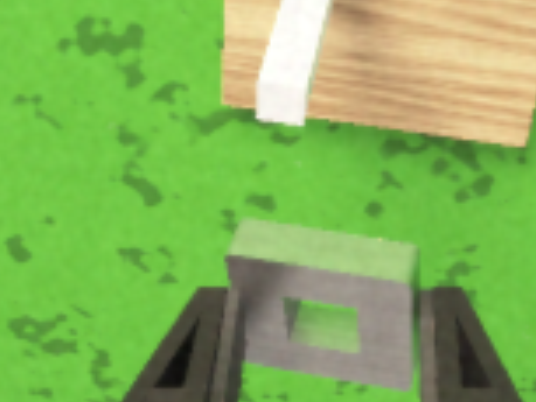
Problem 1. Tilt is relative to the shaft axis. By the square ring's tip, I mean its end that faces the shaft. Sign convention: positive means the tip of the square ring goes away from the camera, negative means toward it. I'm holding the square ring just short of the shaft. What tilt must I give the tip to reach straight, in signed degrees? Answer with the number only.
7
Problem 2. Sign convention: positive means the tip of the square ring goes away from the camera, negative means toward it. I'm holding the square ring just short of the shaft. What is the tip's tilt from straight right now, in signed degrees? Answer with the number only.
-7
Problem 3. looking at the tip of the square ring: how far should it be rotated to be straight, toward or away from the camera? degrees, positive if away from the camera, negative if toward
+7°
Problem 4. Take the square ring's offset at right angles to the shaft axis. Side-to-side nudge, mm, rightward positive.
-12 mm
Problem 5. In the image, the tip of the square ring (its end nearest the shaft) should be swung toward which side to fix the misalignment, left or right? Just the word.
left
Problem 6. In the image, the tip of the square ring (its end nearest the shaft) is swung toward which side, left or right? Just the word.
right
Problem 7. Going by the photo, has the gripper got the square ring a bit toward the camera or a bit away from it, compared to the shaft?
A bit toward the camera, 6 mm.
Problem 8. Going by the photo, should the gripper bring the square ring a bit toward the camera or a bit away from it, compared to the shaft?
A bit away from the camera, 6 mm.
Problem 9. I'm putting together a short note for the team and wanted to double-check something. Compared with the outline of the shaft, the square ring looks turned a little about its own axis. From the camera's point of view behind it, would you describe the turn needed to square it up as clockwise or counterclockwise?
Clockwise
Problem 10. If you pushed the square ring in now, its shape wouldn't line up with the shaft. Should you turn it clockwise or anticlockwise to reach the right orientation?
Turn it clockwise.
